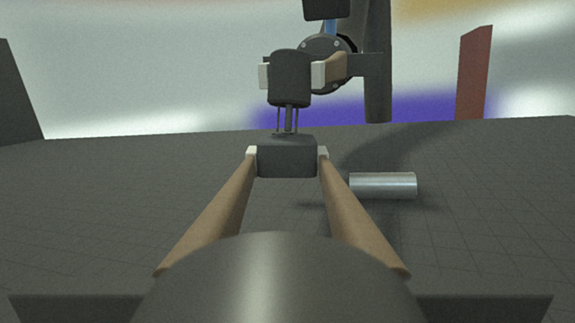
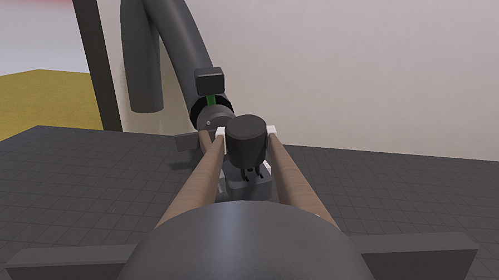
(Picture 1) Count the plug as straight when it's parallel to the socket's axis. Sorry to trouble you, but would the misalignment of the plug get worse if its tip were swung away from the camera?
No

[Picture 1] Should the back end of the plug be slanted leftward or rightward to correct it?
It should be slanted leftward.

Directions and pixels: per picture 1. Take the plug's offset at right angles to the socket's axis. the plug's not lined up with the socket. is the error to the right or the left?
to the right
